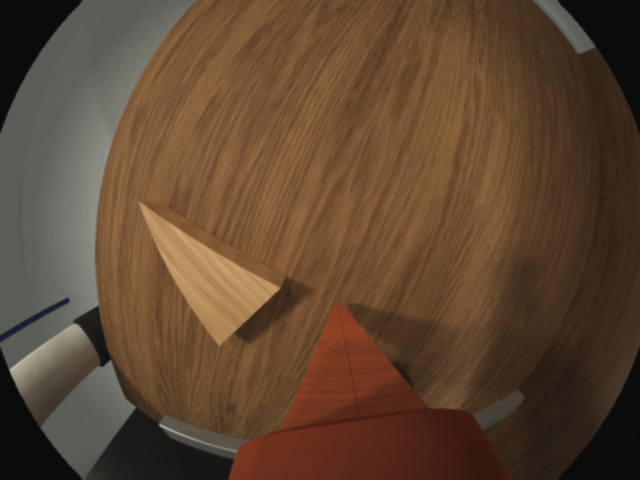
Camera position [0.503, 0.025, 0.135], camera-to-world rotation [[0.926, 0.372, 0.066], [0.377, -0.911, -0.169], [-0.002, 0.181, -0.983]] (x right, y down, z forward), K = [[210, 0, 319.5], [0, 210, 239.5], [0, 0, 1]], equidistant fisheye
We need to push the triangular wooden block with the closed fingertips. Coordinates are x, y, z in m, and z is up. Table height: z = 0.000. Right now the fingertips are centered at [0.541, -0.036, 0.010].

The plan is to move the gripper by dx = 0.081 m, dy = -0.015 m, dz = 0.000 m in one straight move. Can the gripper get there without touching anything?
Yes

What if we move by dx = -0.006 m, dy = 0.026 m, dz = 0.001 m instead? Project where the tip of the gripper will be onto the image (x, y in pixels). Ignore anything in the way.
[345, 274]

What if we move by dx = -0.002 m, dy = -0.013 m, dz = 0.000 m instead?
[327, 323]

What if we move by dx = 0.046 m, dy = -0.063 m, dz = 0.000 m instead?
[355, 381]

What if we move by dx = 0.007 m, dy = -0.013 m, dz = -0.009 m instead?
[338, 321]
